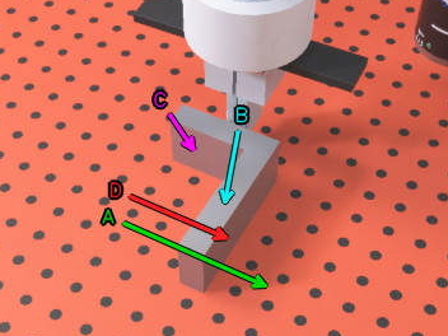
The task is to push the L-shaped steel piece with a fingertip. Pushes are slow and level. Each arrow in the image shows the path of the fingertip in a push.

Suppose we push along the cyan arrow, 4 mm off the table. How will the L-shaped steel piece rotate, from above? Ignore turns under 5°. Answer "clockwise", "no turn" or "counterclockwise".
no turn
